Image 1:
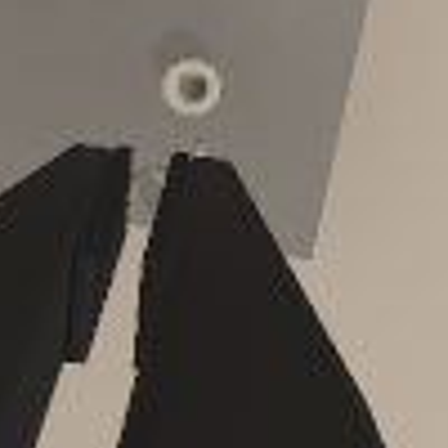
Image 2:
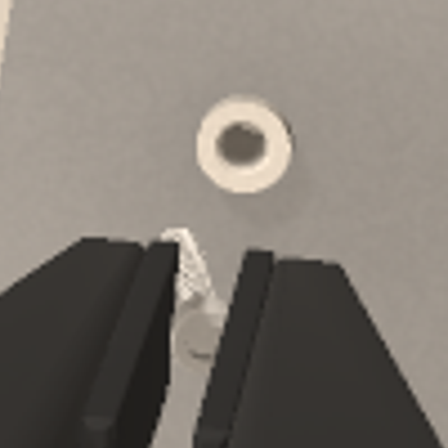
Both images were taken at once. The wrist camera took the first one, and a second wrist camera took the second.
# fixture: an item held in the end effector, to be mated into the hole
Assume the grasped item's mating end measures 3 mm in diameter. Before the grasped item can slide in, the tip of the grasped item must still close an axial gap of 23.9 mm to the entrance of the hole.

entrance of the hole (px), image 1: [191, 87]
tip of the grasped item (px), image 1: [194, 148]
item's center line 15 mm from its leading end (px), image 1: [152, 188]
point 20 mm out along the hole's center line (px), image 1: [177, 135]
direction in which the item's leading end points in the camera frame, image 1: [0.25, -0.19, 0.95]
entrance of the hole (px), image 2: [243, 147]
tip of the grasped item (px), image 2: [178, 246]
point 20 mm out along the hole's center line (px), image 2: [216, 232]
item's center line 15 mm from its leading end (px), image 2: [202, 330]
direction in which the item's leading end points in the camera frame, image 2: [-0.18, -0.27, 0.95]
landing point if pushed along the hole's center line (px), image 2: [214, 144]
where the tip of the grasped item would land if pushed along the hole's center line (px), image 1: [209, 89]

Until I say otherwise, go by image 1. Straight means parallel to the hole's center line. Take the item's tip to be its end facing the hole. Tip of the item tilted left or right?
Right

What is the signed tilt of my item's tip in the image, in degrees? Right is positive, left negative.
13°
